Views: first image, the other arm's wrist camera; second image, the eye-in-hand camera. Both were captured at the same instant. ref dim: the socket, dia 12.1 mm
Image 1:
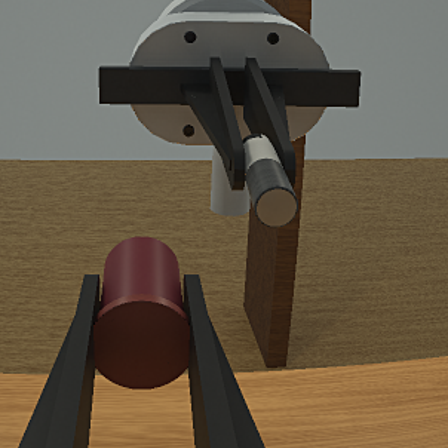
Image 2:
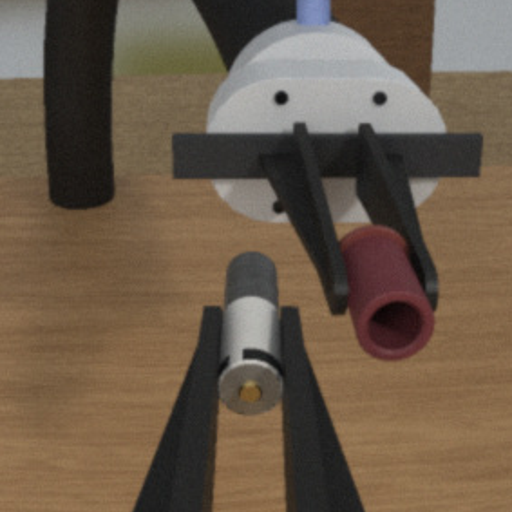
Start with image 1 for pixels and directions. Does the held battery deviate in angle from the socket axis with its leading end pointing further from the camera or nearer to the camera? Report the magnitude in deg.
further, 1°

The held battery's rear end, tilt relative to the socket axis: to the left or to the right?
right

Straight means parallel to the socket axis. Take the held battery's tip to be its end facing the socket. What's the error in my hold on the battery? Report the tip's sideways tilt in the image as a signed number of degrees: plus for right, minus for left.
-3°

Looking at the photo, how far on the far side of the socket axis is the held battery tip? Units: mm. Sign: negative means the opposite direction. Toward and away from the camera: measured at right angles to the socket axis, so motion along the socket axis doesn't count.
-6.8

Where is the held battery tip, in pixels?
[276, 208]

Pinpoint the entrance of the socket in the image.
[141, 269]

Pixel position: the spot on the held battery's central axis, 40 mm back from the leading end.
[256, 154]

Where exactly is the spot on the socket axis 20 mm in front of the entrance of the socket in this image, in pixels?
[141, 235]

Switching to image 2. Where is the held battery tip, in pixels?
[251, 274]

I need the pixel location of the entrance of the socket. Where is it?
[395, 327]

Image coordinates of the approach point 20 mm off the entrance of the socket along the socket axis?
[414, 377]

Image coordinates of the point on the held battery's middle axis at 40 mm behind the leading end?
[250, 376]

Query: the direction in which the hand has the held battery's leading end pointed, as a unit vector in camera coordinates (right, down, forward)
[0.01, -0.27, 0.96]

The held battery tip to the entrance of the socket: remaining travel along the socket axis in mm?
2.1 mm

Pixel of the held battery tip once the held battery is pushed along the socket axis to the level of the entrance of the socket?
[251, 269]

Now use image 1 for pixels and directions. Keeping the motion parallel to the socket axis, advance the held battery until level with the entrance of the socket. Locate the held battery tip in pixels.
[278, 211]
